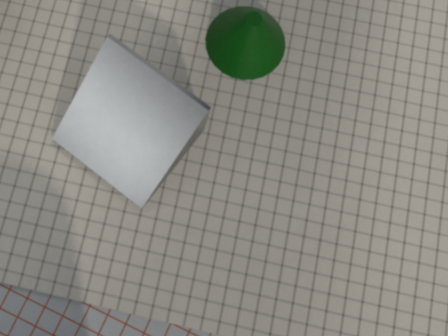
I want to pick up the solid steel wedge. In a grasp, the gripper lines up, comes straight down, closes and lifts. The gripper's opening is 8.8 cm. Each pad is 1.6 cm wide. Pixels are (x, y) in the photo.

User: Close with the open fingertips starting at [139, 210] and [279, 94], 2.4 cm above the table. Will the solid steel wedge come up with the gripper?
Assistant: No.
